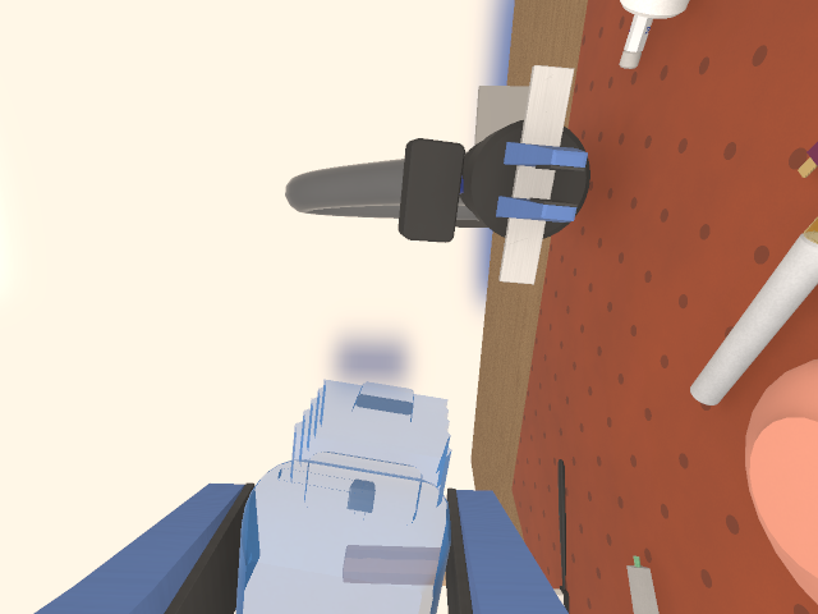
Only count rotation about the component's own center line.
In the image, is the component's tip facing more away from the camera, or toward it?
Away
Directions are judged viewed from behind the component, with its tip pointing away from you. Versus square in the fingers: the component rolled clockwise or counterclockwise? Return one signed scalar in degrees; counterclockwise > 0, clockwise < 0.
-8
